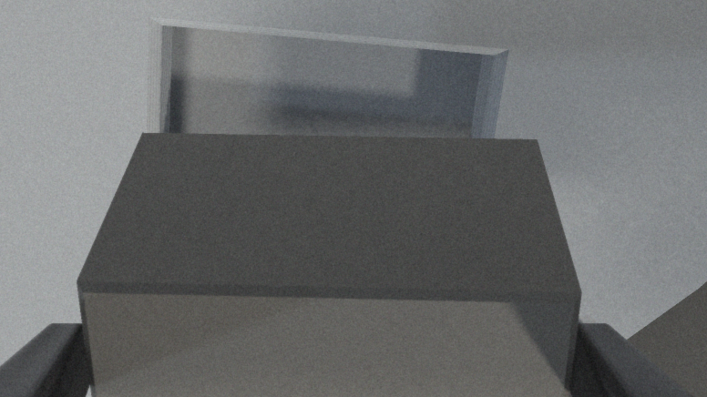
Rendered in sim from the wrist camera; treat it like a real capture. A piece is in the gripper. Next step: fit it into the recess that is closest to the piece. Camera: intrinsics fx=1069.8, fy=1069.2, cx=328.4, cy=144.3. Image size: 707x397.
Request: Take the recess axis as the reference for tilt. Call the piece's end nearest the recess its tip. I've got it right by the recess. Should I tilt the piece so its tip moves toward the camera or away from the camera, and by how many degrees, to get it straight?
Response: Tip away from the camera, 3°
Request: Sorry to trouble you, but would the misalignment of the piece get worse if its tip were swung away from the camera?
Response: No
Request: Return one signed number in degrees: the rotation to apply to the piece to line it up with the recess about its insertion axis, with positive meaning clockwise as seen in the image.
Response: 5
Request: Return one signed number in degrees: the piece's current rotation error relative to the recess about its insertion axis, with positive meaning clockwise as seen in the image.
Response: -5
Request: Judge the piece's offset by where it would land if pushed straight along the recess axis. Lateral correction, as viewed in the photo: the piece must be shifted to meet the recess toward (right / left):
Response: Left
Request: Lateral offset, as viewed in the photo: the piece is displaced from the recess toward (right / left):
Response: Right
